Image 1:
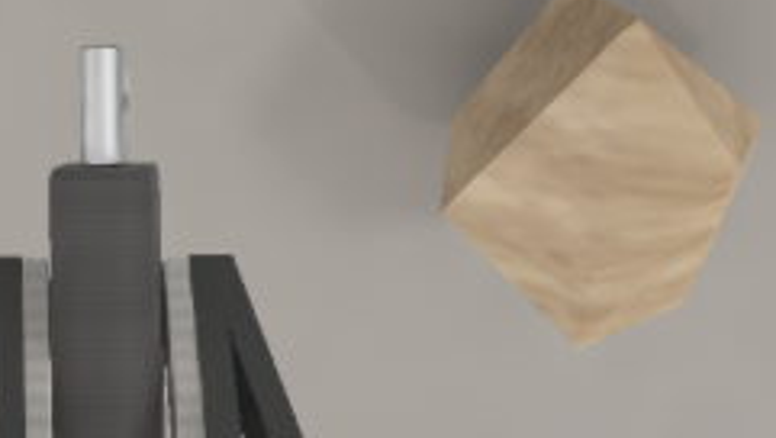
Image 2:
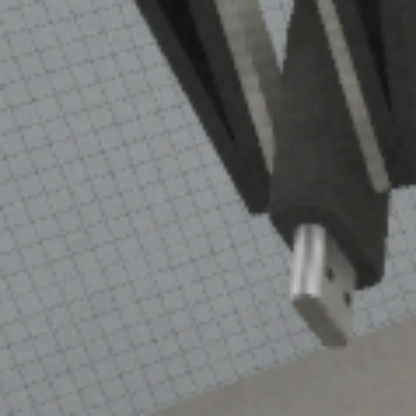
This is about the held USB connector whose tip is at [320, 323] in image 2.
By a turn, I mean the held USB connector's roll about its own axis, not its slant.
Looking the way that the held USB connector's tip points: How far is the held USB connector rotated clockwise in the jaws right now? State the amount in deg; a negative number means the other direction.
-7

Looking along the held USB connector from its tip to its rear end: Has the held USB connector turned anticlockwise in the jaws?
No
